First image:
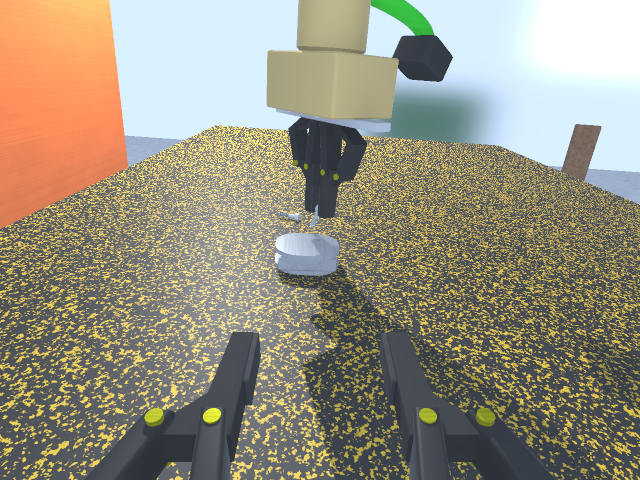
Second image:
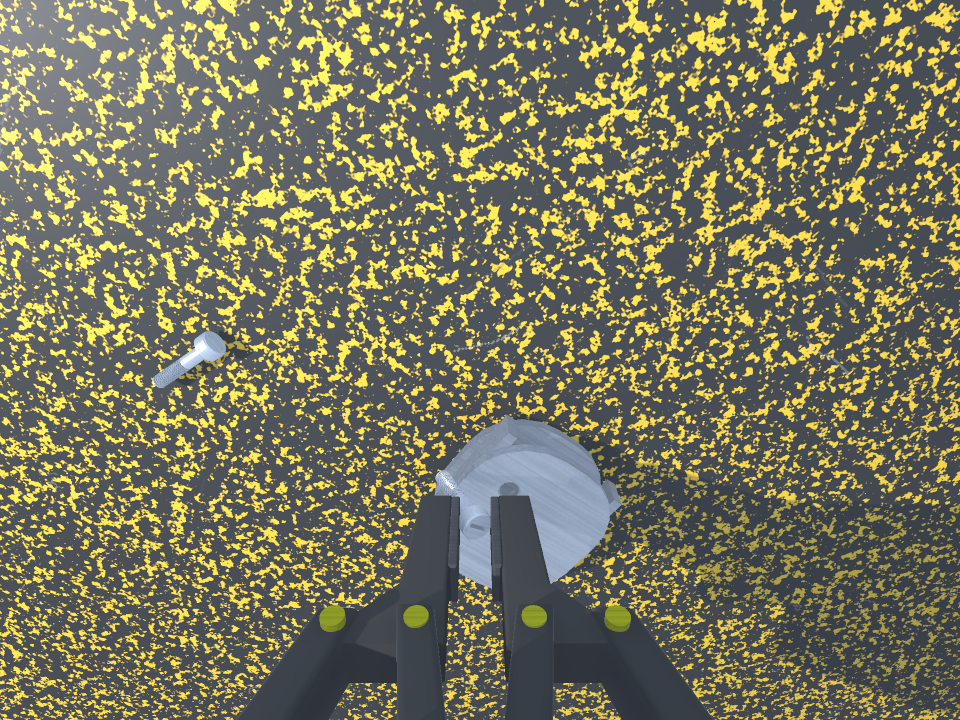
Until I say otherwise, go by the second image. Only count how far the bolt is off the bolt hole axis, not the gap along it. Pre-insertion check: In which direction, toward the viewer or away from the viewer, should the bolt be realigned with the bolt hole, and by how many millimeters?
Away from the viewer, 8 mm
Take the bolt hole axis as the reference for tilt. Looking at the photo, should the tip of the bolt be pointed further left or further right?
It should be pointed further right.
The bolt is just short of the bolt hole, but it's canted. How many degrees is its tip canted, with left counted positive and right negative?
+26.1°
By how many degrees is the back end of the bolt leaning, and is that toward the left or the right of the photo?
26.1°, toward the right.
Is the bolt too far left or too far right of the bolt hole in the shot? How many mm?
Left, 18 mm
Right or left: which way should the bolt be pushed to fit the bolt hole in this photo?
It should be pushed to the right.
